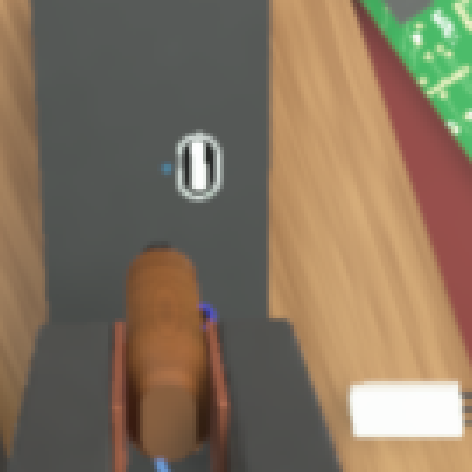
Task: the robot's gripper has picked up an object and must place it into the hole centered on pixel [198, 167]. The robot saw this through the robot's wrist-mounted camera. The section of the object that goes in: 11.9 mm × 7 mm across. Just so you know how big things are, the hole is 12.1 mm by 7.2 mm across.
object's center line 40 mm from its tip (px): (166, 385)

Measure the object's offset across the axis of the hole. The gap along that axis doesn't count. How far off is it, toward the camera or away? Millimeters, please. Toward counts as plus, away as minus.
-7.4 mm

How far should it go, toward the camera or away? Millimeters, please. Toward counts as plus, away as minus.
+7.4 mm
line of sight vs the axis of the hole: 16°
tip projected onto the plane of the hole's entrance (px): (156, 207)
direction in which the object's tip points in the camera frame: [0.00, -0.26, 0.96]

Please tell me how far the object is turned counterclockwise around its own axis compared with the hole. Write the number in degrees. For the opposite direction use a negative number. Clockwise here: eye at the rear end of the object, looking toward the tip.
0
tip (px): (160, 275)
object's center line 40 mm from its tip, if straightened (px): (166, 386)
